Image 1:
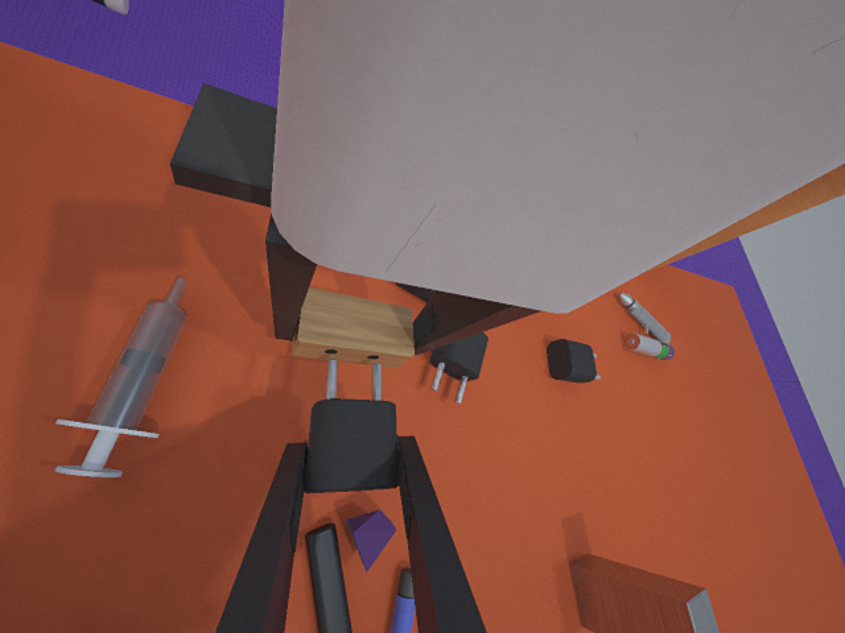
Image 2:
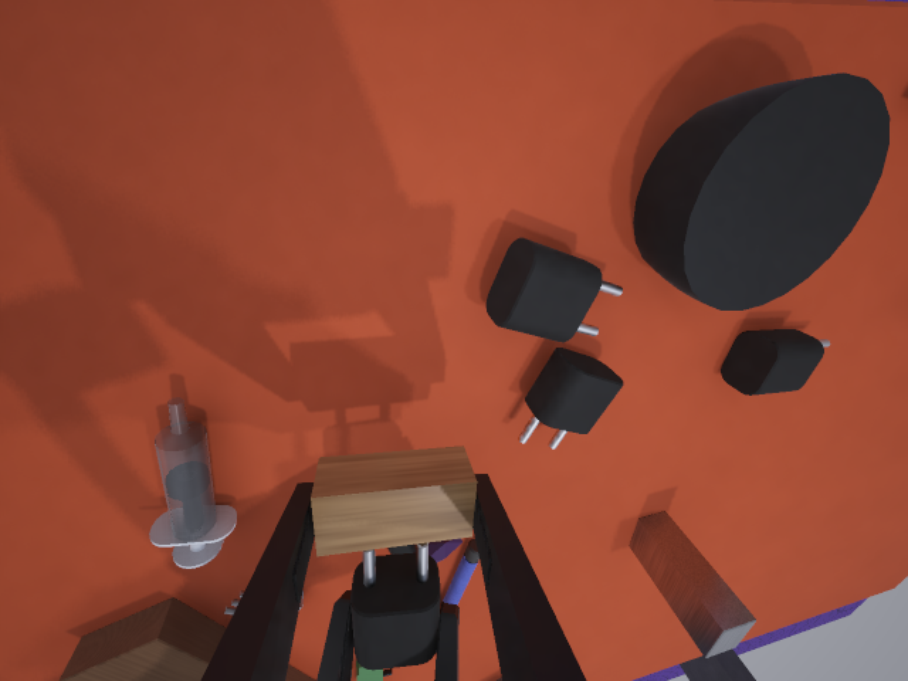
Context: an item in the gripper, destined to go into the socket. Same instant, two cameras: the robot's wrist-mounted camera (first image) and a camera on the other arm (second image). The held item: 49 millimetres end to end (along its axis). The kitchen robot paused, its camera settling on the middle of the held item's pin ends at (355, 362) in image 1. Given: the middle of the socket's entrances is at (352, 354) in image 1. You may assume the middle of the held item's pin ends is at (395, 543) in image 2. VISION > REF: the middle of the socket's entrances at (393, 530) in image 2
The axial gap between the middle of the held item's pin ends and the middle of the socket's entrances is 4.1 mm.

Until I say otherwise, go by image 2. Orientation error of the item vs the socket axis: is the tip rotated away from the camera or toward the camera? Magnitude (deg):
0°
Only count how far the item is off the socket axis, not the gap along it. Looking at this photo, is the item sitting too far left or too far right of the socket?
It's sitting too far right.
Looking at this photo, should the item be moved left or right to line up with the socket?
It should be moved left.
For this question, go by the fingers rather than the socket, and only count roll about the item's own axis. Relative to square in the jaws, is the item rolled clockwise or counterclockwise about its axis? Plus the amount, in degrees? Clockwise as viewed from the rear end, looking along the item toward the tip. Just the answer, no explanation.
14° clockwise
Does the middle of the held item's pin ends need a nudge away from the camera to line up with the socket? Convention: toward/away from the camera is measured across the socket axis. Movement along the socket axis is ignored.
yes
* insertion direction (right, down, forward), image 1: [-0.05, -0.88, 0.48]
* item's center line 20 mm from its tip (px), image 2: (396, 583)
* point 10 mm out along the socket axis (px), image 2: (393, 551)
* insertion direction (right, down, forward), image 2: [0.04, -0.94, -0.34]
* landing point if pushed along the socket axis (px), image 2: (395, 535)
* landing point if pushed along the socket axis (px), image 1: (355, 353)
